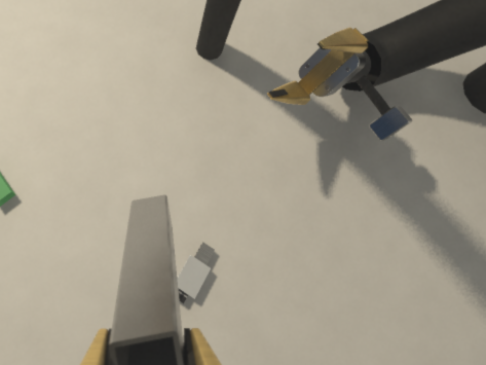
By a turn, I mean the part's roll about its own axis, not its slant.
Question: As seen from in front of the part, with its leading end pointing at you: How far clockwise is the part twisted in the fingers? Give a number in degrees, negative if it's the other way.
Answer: 11.8

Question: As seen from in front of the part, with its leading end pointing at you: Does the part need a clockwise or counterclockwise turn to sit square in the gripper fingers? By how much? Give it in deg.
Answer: 11.8 degrees counterclockwise

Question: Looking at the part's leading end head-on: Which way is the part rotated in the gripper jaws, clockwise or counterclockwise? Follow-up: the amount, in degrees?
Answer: 11.8 degrees clockwise
